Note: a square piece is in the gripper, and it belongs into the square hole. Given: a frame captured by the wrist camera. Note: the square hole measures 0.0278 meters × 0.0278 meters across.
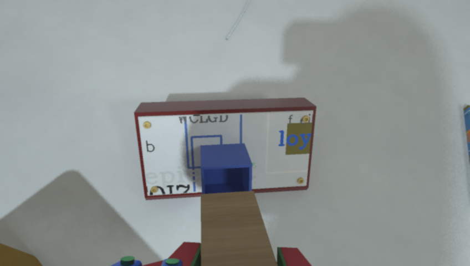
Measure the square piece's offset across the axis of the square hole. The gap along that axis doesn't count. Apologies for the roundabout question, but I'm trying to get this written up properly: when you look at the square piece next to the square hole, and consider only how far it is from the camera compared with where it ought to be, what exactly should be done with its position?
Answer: Move it farther from the camera
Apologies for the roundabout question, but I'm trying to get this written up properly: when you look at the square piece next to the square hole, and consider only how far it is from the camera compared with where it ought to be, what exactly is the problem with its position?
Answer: It's too close to the camera
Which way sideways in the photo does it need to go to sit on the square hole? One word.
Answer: right
